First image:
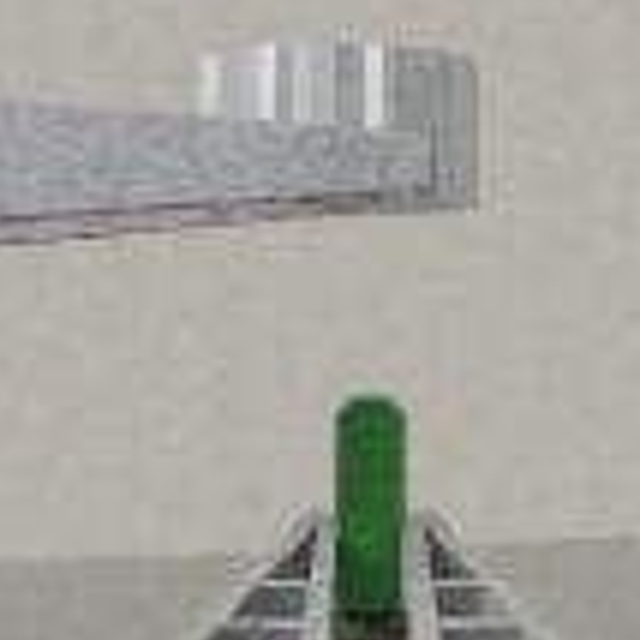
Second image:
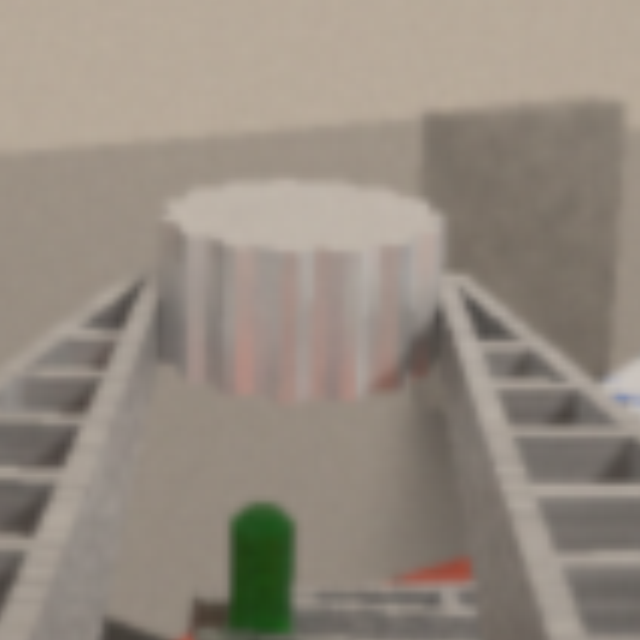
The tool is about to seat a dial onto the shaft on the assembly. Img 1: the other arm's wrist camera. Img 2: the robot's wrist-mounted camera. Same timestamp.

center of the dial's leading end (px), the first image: (338, 209)
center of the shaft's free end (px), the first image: (370, 396)
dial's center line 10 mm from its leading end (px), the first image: (338, 106)
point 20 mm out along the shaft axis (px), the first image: (370, 192)
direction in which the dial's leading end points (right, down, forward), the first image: [0.00, 1.00, -0.02]
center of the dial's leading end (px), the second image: (298, 353)
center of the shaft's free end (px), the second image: (262, 509)
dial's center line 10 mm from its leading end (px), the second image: (301, 256)
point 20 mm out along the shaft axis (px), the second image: (266, 326)
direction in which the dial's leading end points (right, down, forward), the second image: [-0.03, 0.99, 0.15]
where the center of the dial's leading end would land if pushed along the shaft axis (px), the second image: (293, 521)
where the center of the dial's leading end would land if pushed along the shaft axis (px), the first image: (338, 398)
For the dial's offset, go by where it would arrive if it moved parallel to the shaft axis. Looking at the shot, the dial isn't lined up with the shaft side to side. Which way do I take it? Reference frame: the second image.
Left
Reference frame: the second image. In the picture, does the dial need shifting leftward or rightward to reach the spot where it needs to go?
It needs shifting leftward.
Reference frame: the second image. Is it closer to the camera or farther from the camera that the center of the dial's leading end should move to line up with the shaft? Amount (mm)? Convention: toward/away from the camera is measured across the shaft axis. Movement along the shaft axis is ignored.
farther, 2.9 mm
